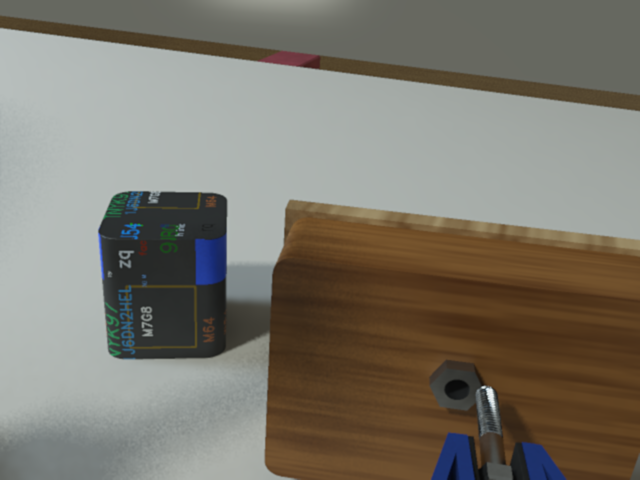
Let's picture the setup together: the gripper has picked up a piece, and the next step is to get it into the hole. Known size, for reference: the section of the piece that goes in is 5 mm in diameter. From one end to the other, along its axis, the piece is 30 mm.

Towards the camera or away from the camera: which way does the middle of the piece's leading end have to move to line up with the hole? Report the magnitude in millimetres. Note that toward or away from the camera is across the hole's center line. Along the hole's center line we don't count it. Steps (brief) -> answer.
Tip at (486, 394), hole at (457, 389)
Gap along the axis ≈ 4.3 mm
Pushed straight in, it lands at (484, 382)
Its miss has a component of 5.2 px towards the camera
Scale that way ≈ 3.5 px/mm
Offset = 5.2 / 3.5 = 1.5 mm
=> 1.5 mm away

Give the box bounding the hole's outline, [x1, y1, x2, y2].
[444, 379, 470, 400]

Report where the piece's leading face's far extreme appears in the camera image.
(487, 403)

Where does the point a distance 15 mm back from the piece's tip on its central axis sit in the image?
(491, 439)

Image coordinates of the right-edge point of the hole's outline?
(470, 389)

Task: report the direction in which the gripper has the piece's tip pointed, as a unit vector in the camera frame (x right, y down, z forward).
[0.16, -0.42, 0.89]

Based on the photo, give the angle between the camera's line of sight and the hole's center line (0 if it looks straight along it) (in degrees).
37

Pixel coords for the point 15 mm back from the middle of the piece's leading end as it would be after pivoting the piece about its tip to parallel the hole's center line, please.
(493, 440)

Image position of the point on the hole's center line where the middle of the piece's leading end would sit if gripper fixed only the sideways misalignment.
(458, 401)
